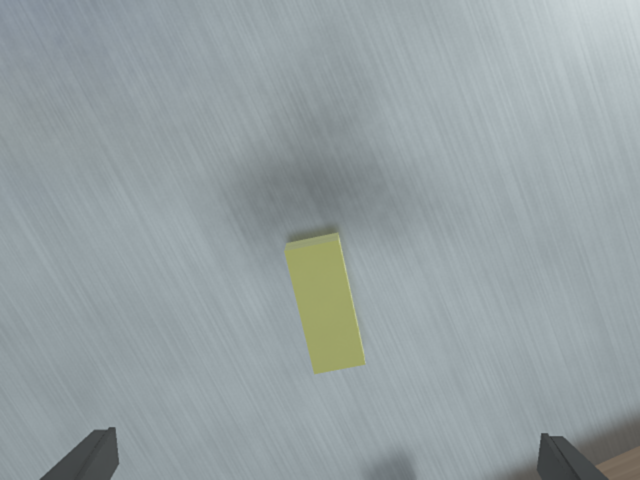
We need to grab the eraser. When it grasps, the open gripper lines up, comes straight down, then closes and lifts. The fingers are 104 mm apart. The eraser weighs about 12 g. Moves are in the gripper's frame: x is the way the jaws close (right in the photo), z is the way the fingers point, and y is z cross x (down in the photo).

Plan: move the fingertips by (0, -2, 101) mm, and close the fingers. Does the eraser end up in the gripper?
Yes.
